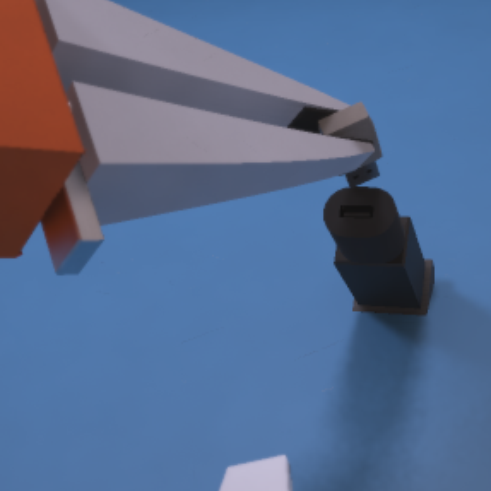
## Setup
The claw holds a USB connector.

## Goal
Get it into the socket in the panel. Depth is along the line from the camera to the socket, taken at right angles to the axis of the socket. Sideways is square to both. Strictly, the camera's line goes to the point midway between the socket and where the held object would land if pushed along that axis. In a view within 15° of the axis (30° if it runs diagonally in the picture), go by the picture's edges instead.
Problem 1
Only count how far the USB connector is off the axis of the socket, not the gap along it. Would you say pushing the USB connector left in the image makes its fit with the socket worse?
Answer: No
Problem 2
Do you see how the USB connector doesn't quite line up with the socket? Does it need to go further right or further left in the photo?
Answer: It needs to go further left.
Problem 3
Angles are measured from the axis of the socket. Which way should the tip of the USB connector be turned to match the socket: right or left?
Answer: Right
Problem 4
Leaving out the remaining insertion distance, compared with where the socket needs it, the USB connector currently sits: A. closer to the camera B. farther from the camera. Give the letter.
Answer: B
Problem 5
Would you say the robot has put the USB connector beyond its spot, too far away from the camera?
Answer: Yes
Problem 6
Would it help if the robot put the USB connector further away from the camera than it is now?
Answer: No
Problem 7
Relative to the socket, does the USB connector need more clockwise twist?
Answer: Yes.
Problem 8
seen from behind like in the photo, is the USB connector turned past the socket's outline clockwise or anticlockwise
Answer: anticlockwise
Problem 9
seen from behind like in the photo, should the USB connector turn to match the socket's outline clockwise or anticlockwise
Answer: clockwise
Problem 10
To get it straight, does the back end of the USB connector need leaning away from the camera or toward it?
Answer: Toward the camera
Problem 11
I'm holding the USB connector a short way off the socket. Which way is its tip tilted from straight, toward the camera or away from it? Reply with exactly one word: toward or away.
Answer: toward
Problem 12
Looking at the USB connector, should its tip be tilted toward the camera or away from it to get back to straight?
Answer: away
